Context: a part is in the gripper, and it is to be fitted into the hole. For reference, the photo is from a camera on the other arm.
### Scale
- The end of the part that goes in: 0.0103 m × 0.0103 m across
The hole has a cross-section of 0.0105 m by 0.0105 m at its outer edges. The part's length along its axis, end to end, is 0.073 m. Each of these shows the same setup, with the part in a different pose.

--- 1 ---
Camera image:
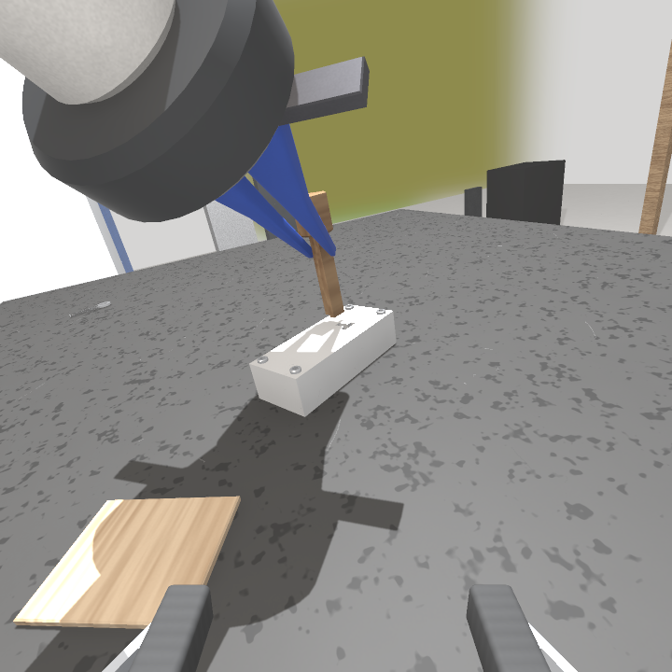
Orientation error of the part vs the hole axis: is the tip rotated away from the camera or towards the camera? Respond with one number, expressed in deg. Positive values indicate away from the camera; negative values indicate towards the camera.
-1
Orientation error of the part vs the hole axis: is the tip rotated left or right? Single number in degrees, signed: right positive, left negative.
2
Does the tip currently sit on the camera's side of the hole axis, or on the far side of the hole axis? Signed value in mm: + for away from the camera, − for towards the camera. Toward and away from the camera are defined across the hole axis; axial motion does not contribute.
8
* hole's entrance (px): [343, 325]
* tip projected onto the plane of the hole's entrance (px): [334, 321]
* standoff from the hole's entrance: 5 mm

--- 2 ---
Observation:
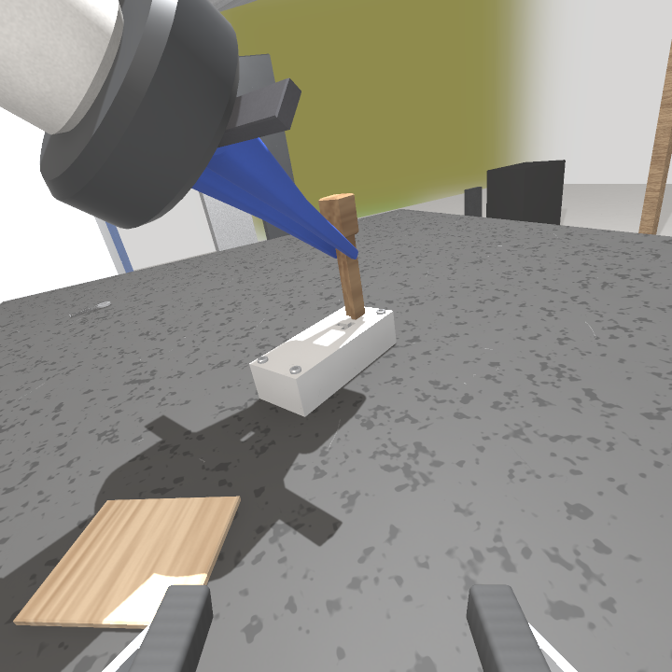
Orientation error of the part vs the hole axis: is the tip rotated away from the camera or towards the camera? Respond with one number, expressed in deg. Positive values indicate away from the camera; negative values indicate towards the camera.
0
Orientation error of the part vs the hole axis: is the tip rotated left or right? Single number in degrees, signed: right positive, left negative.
0
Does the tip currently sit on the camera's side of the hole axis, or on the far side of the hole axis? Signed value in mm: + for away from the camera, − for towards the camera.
8
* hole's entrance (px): [343, 325]
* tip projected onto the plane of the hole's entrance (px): [354, 318]
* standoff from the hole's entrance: 2 mm

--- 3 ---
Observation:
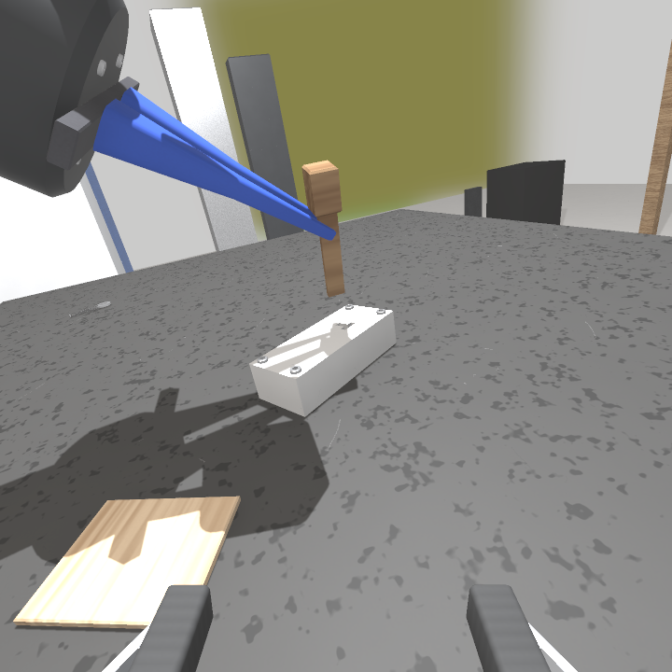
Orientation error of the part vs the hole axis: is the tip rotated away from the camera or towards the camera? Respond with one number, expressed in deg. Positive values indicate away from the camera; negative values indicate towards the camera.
15
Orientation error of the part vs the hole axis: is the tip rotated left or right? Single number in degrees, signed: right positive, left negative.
-3
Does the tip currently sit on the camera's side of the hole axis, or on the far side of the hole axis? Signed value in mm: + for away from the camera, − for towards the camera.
5
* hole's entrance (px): [343, 325]
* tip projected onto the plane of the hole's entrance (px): [339, 322]
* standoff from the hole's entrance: 21 mm

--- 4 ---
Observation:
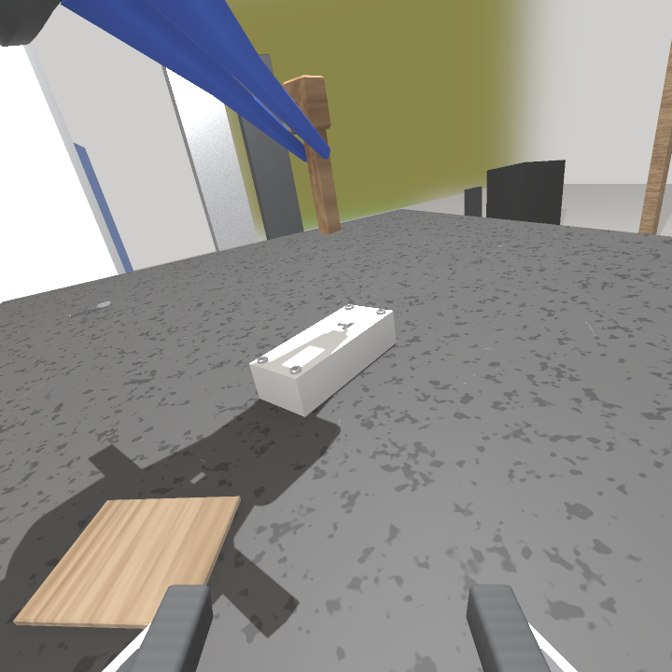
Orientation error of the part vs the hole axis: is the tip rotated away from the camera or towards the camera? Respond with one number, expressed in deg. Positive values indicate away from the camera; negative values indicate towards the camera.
0
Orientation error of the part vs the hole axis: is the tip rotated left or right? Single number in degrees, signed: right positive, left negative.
0
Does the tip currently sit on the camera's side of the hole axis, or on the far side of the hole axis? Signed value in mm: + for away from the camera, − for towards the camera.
0
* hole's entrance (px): [343, 325]
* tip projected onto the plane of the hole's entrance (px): [343, 325]
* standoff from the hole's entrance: 57 mm

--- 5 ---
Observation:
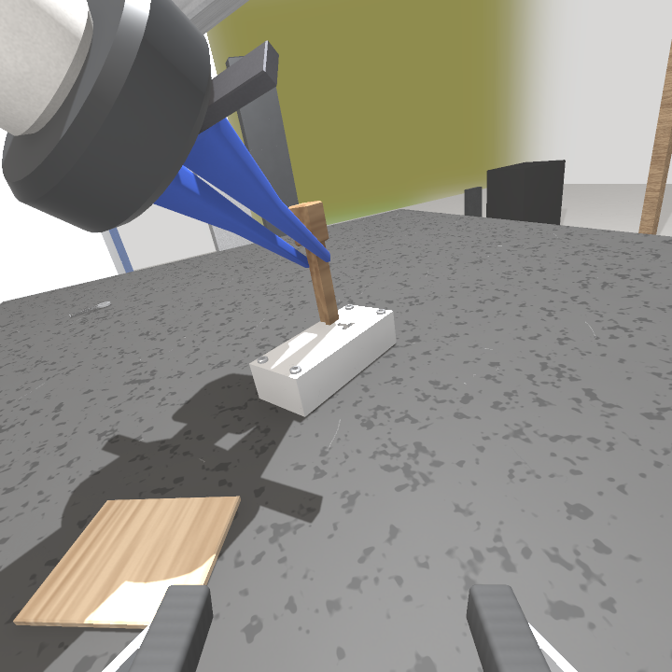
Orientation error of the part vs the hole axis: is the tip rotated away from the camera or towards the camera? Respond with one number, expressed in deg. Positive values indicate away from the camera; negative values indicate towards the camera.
-2
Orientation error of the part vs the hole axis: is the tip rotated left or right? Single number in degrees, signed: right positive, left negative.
1
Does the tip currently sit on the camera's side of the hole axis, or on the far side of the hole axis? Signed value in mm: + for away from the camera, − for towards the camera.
9
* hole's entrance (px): [343, 325]
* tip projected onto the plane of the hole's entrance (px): [328, 321]
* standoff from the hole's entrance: 0 mm

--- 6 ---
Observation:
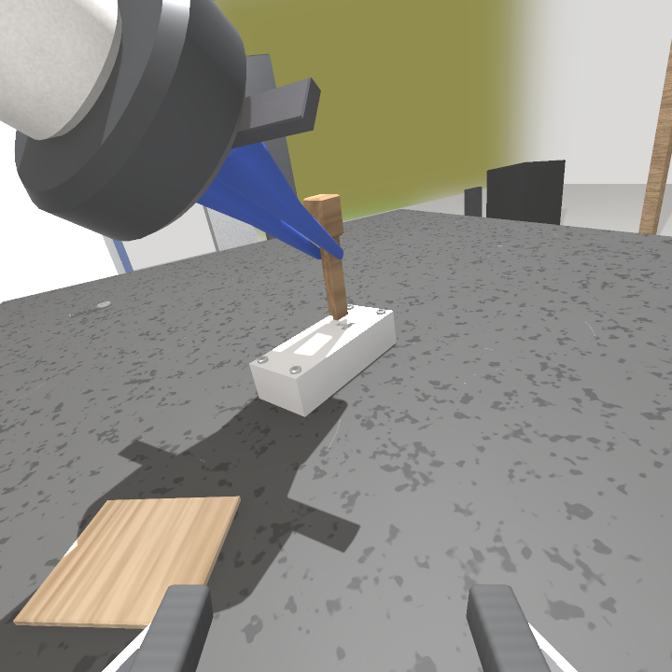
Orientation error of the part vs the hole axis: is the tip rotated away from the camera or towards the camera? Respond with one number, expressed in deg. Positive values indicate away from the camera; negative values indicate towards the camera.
2
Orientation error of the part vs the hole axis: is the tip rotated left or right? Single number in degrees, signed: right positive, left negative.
-2
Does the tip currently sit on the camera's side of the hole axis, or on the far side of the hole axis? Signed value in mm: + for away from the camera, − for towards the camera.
9
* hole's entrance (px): [343, 325]
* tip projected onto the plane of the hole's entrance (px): [337, 320]
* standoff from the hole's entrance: 3 mm

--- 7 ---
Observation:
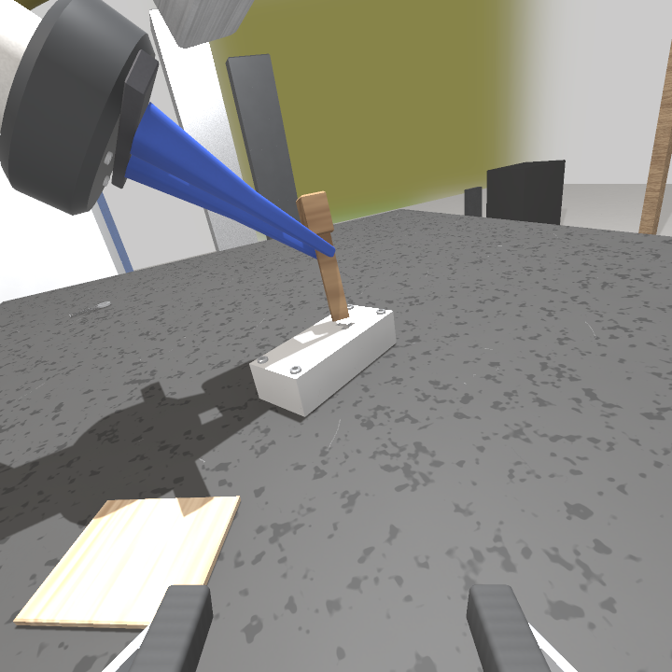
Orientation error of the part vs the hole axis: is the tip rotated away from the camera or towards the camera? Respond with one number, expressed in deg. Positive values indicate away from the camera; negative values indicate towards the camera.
-12
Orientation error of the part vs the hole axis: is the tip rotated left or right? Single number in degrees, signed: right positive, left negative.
4
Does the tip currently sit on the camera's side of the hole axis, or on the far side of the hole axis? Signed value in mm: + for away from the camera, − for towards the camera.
-2
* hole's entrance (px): [343, 325]
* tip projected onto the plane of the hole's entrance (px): [340, 327]
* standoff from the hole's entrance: 6 mm

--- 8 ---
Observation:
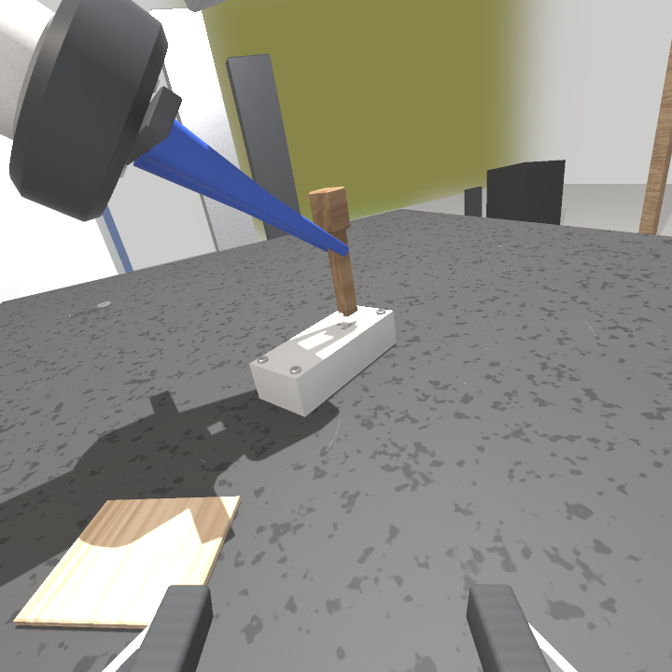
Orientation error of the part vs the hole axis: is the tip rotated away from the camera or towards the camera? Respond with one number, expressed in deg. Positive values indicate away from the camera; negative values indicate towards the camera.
0
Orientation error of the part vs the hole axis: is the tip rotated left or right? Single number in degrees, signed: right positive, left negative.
0
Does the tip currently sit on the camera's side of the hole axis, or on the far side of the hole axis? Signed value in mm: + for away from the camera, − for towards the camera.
3
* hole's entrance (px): [343, 325]
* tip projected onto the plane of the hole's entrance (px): [347, 322]
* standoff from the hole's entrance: 7 mm
